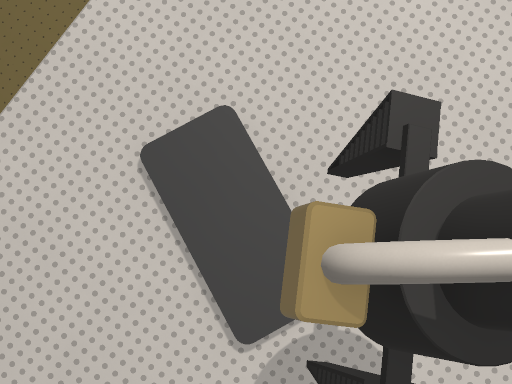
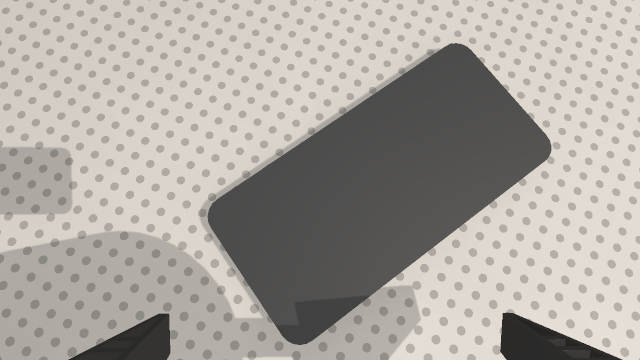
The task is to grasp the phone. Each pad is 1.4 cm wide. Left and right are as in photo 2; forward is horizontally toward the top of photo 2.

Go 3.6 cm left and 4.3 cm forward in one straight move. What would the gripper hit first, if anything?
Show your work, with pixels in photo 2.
Path of the gripper's tip: (337, 332) to (233, 204)
Height above the table: 3.6 cm to 3.6 cm
Nothing is in the way.
Answer: Nothing
